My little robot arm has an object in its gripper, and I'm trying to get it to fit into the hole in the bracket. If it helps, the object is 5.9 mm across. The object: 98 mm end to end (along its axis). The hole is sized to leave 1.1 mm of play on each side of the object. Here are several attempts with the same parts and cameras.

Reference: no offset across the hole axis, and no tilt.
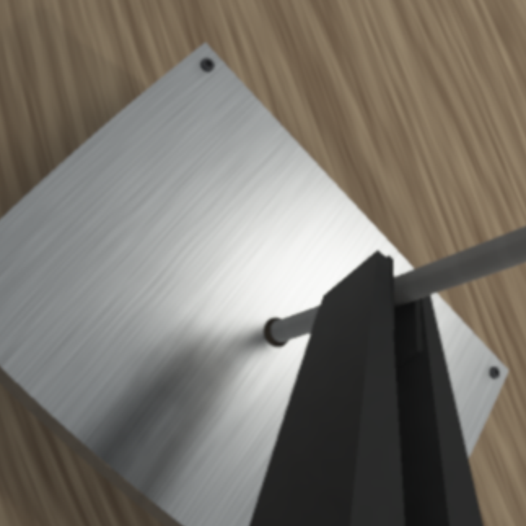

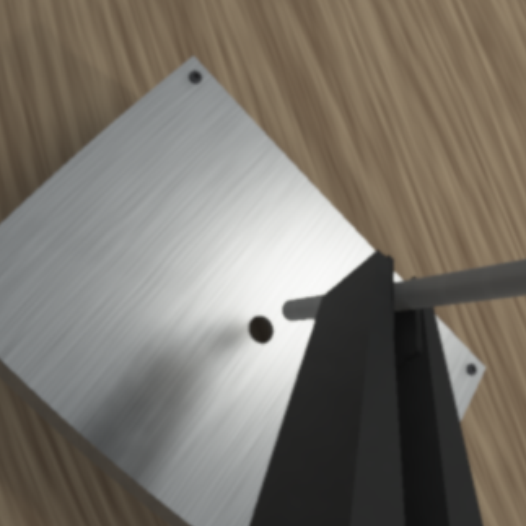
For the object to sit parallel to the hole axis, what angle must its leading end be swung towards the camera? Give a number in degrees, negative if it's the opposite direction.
8.5

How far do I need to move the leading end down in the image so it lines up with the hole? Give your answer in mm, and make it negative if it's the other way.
1.8

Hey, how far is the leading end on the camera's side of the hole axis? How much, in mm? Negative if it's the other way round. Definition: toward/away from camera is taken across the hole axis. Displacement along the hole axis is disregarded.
-2.6

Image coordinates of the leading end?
(291, 310)

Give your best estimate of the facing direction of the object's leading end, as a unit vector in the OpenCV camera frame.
[-0.55, 0.18, 0.82]
